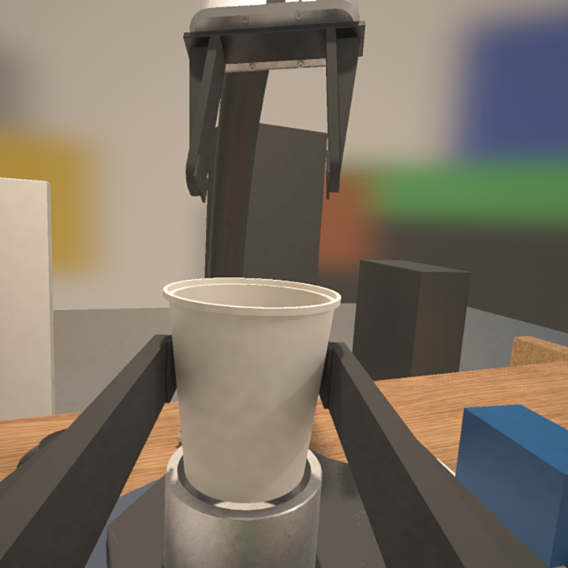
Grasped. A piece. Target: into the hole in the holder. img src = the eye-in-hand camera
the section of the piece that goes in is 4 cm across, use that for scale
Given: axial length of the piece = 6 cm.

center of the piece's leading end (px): (245, 464)
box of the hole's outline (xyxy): [177, 432, 311, 509]
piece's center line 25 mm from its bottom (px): (248, 393)
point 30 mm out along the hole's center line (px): (249, 382)
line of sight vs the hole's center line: 58°
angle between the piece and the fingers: 90°
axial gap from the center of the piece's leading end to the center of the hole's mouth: 2 mm
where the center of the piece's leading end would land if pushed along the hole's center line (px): (244, 469)
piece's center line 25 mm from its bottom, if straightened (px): (248, 394)
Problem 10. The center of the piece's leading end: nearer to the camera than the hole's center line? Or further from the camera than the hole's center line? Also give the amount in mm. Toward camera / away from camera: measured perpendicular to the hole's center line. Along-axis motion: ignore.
3 mm nearer
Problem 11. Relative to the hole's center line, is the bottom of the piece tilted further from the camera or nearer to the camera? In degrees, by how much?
0°
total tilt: 0°
